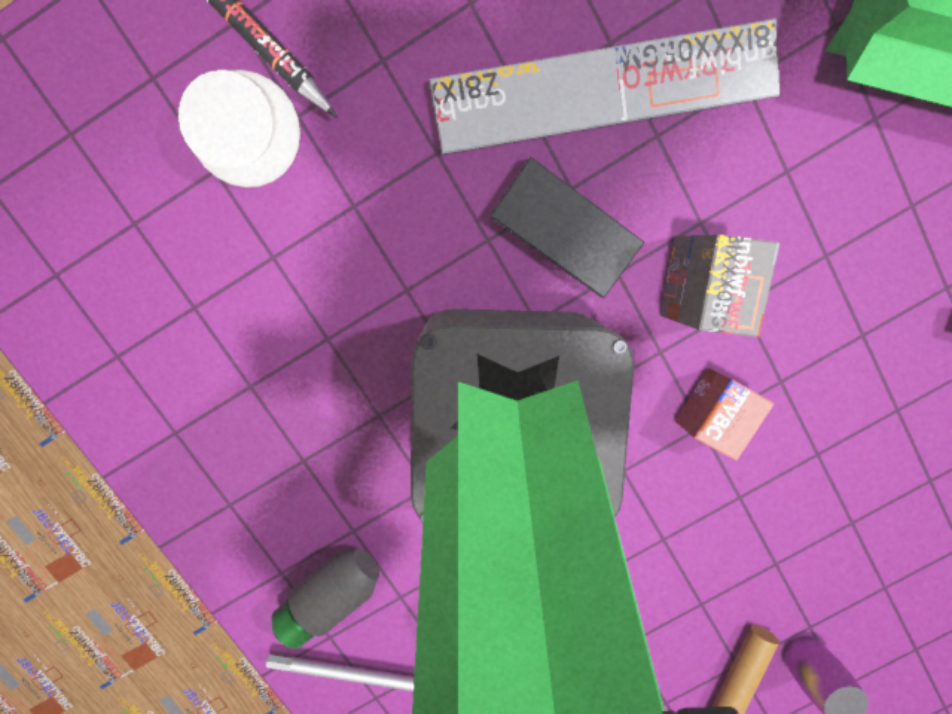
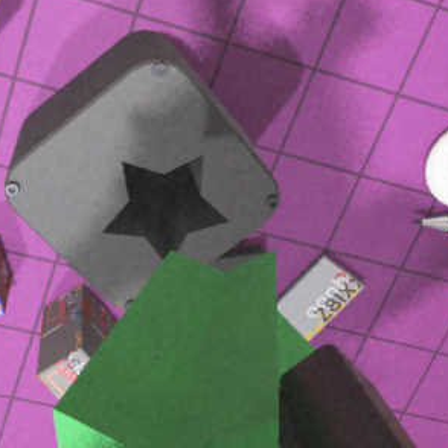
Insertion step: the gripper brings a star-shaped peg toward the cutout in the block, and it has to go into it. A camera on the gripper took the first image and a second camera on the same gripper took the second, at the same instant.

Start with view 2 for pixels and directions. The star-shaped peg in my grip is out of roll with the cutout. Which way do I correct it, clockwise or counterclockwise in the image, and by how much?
Clockwise, by 2°.
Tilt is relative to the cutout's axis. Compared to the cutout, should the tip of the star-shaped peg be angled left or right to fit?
Left.
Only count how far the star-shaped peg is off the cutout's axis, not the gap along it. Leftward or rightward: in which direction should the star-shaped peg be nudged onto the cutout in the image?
Leftward
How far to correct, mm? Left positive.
8 mm
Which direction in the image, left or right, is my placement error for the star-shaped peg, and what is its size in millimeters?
Right, 8 mm
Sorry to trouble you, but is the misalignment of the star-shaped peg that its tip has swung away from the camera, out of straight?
Yes
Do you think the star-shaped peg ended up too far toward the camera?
No
